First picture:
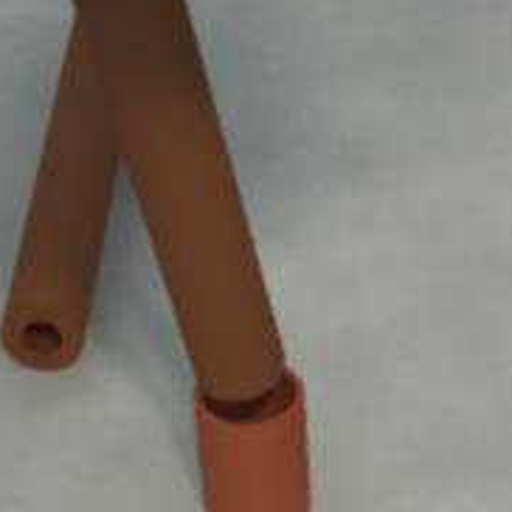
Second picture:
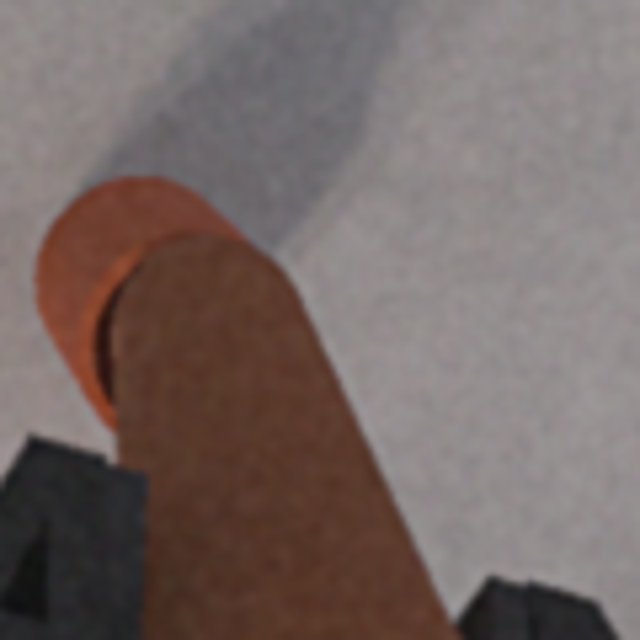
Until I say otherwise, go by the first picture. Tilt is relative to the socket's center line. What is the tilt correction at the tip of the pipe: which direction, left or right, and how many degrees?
Left, 9°
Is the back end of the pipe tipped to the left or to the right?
left
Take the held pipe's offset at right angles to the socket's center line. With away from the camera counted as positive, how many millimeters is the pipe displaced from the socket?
2 mm
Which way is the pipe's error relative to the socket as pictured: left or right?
Left
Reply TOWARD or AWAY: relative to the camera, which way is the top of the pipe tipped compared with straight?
TOWARD
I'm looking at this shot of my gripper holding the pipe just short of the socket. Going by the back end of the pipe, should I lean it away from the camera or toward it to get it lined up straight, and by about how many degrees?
Away from the camera, 4°
